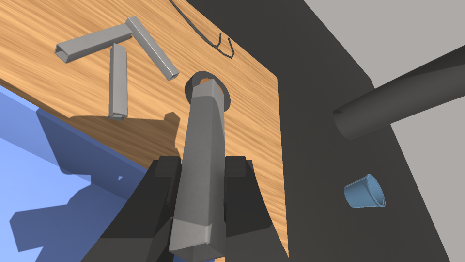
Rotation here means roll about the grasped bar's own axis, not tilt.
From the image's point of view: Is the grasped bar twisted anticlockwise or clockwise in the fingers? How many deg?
25 deg anticlockwise
